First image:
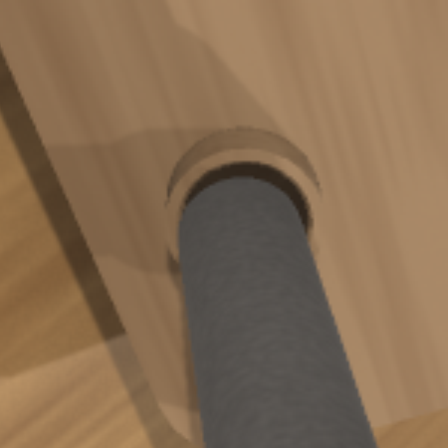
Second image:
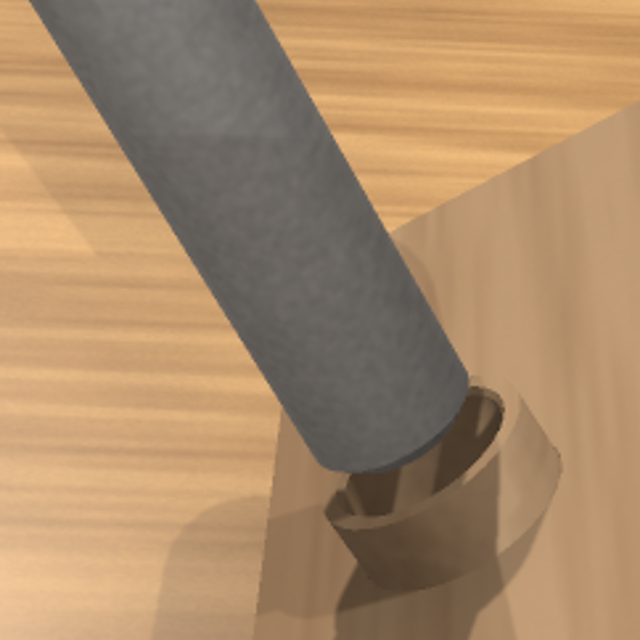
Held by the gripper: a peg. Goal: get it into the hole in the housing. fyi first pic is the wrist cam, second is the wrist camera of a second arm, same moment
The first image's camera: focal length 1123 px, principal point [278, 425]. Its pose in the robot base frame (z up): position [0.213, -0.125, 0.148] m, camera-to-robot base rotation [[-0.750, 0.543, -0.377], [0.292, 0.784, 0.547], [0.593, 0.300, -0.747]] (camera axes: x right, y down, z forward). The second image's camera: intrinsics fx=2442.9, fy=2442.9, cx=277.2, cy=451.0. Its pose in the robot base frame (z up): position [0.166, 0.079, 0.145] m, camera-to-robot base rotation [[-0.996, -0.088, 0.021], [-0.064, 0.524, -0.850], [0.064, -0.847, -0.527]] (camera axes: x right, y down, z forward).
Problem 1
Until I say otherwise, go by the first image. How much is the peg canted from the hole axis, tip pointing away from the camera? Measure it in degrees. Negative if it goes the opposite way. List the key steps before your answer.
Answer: If it were straight, the peg would be seen about 24° from end-on
It's seen about 27° from end-on
Its rear end leans 27 - 24 = 3° away from the camera, so its tip points toward the camera
Final answer: -3
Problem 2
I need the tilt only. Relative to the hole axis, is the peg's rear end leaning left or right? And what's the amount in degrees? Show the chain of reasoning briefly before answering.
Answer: Tip at [238, 228]
30 mm back along its center line: [275, 387]
If it were straight, that would be at [243, 379]
The difference has a component of 31.5 px right
At about 11.99 px/mm, that's 31.5 / 11.99 = 2.6 mm
Its rear end leans asin(2.6 / 30) = 5° that way, so its tip points left
Final answer: right, 5°
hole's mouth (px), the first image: [245, 225]
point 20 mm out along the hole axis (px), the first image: [249, 316]
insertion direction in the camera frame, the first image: [-0.04, -0.56, 0.83]
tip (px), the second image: [400, 431]
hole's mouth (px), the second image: [419, 450]
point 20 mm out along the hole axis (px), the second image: [277, 243]
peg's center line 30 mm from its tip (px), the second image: [207, 107]
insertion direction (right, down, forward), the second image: [0.53, 0.74, 0.42]
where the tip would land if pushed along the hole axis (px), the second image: [412, 449]
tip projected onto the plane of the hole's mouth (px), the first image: [238, 221]
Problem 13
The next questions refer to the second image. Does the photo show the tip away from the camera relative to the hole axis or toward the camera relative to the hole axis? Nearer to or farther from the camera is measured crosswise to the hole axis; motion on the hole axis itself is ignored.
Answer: away
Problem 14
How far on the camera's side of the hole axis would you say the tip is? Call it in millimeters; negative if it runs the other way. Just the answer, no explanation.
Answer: -0.8
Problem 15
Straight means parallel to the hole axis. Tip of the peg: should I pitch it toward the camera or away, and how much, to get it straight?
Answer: Toward, 4°
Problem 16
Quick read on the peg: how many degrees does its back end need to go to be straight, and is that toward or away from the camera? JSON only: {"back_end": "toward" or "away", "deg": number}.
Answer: {"back_end": "away", "deg": 4}
